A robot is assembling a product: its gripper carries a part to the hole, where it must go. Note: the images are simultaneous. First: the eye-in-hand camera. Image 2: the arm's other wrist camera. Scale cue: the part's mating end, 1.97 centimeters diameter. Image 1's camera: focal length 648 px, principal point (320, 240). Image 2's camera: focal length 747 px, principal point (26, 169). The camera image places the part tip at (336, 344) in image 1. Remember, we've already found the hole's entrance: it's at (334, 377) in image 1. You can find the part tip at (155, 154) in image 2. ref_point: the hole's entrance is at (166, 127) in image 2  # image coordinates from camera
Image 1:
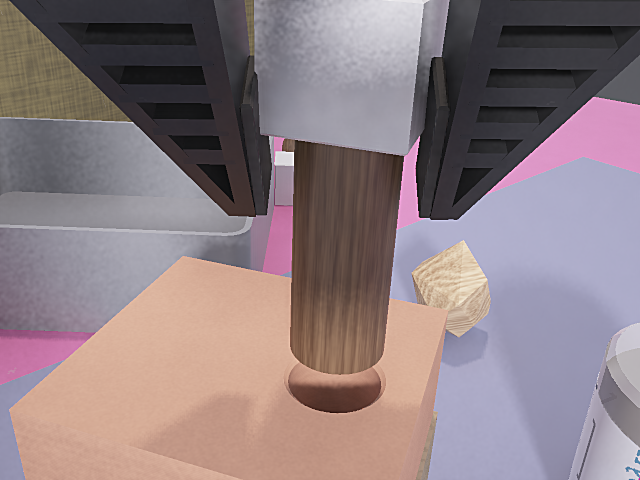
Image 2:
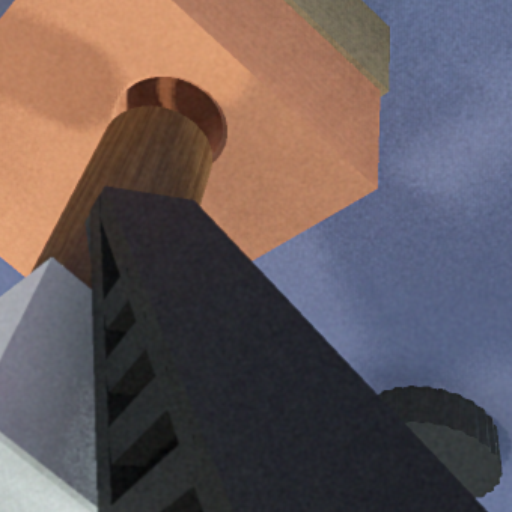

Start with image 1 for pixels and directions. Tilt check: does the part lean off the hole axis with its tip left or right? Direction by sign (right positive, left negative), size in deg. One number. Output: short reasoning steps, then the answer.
Tip at (336, 344)
50 mm back along its center line: (351, 110)
If it were straight, that would be at (350, 110)
The difference has a component of 1.1 px right
At about 5.74 px/mm, that's 1.1 / 5.74 = 0.2 mm
Its tail end leans asin(0.2 / 50) = 0° that way
=> 0
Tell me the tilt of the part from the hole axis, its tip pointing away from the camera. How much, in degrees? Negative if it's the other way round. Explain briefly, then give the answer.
If it were straight, the part would be seen about 54° from end-on
It's seen about 54° from end-on
Its tail end leans 54 - 54 = 0°
=> 0
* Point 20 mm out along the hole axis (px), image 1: (339, 299)
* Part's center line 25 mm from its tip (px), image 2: (118, 246)
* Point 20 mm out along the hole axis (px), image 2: (139, 191)
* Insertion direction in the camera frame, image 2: [0.36, -0.57, 0.74]
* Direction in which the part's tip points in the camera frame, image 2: [0.36, -0.57, 0.74]
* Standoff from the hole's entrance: 8.9 mm
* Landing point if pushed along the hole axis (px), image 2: (167, 127)
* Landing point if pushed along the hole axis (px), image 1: (335, 378)
